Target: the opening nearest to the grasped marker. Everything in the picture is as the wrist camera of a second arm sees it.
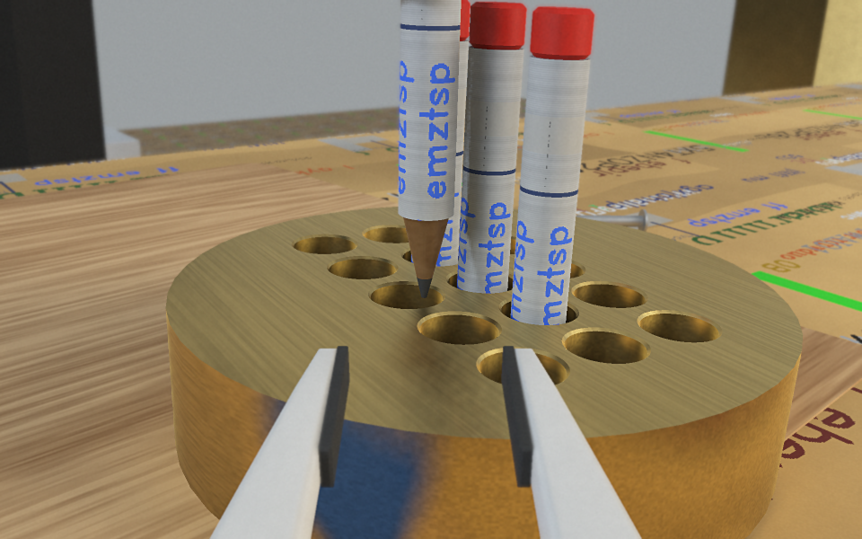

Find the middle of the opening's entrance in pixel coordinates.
(406, 294)
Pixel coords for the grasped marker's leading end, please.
(424, 297)
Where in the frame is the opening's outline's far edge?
(407, 282)
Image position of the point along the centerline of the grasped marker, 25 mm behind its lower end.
(426, 190)
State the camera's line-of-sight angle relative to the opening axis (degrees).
69
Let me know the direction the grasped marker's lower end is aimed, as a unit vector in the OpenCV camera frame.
[-0.02, 0.94, 0.33]
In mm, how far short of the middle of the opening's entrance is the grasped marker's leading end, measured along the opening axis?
0 mm
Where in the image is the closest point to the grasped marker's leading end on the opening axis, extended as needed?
(406, 293)
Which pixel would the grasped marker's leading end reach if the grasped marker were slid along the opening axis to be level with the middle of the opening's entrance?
(424, 297)
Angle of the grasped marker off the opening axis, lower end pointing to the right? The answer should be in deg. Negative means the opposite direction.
1
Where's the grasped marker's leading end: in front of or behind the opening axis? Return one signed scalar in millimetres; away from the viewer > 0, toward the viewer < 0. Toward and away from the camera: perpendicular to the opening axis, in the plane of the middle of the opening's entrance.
-2
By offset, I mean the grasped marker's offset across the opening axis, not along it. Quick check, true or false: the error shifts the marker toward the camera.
True
